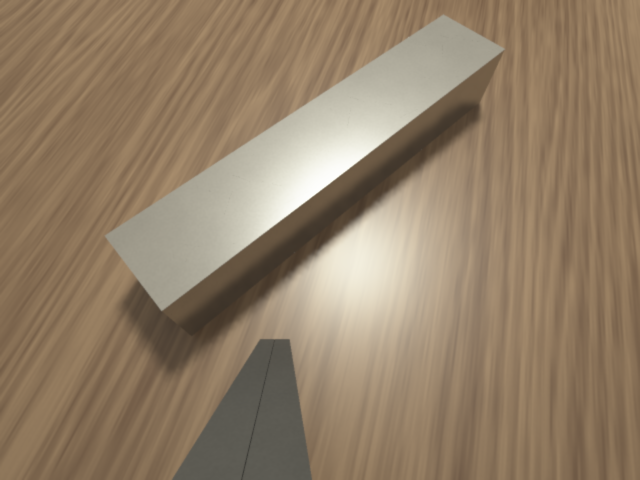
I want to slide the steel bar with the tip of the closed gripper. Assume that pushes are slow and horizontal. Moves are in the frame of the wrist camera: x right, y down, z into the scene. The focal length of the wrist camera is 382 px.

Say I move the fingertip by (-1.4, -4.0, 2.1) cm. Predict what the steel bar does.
It slides, and turns clockwise by about 10° (seen from above).

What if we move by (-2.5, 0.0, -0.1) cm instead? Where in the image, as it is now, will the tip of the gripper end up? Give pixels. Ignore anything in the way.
(198, 348)

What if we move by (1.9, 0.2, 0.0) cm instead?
(334, 352)

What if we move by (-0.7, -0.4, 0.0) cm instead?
(253, 334)

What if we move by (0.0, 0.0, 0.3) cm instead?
(276, 345)
